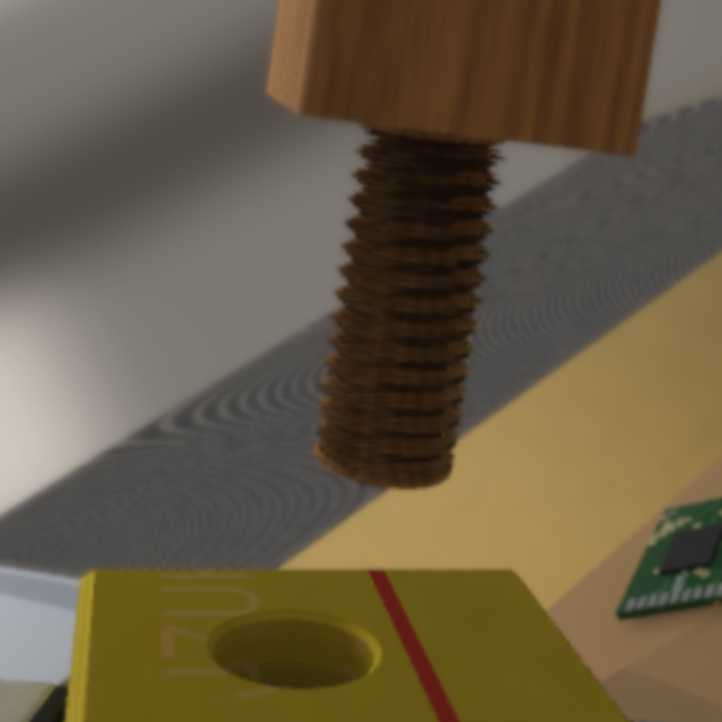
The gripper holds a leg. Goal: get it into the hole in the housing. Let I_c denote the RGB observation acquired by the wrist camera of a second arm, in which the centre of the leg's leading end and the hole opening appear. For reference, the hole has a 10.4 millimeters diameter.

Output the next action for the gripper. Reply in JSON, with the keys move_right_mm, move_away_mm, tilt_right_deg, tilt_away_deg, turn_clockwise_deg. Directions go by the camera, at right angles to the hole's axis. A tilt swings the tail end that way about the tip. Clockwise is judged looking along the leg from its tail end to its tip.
{"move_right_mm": -5.1, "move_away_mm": -8.0, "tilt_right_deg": -5, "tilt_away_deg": 2, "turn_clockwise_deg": 0}
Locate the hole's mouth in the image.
[294, 646]
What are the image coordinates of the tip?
[381, 464]
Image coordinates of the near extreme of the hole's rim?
[289, 684]
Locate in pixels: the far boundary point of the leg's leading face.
[381, 443]
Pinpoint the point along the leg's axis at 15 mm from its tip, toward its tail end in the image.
[414, 252]
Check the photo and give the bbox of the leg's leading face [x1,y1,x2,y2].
[313, 441, 450, 490]
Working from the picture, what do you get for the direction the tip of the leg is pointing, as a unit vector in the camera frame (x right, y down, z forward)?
[-0.13, 0.96, 0.24]
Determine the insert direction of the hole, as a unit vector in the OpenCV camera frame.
[-0.05, 0.98, 0.21]
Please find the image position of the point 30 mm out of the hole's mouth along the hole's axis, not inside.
[318, 182]
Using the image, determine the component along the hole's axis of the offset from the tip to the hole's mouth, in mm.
10.2 mm
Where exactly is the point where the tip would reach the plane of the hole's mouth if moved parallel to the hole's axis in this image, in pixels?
[372, 602]
